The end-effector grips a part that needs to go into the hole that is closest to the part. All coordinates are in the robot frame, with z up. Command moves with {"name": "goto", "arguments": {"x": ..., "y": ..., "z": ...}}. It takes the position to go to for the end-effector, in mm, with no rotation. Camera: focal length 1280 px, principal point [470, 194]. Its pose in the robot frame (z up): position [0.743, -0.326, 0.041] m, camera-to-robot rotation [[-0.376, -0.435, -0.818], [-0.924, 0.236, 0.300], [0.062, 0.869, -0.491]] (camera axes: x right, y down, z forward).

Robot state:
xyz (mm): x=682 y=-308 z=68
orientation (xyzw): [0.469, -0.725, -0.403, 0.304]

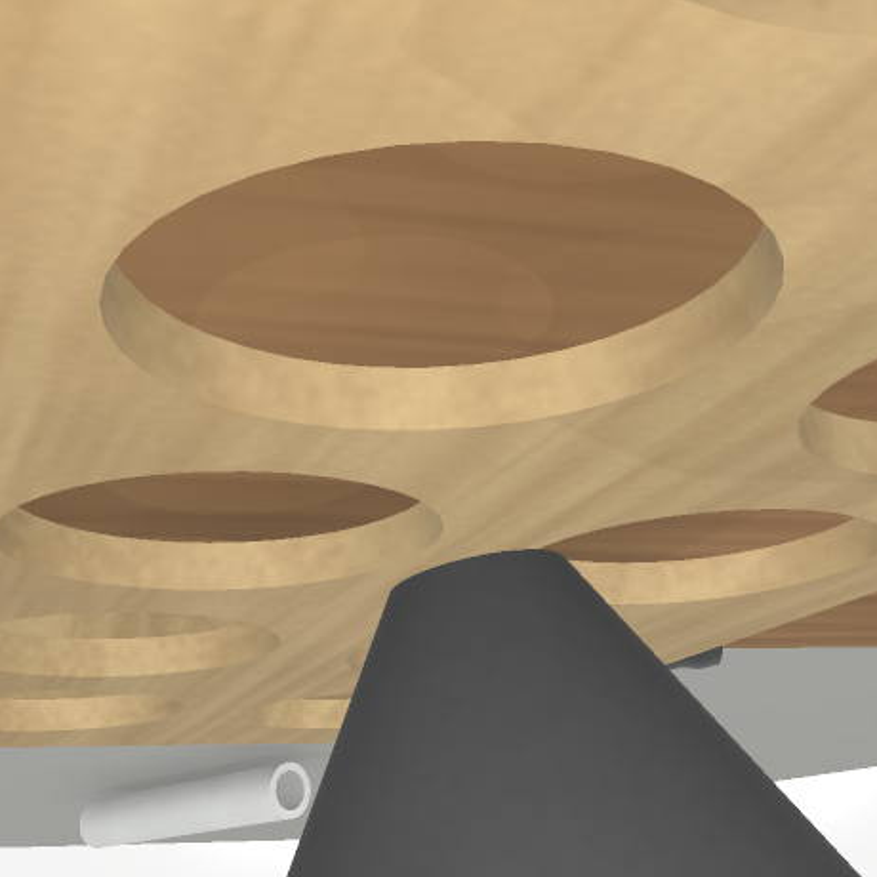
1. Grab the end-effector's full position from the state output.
x=682 y=-308 z=68
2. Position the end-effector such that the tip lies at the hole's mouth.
{"name": "goto", "arguments": {"x": 690, "y": -310, "z": 58}}
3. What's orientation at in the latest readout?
[0.469, -0.725, -0.403, 0.304]
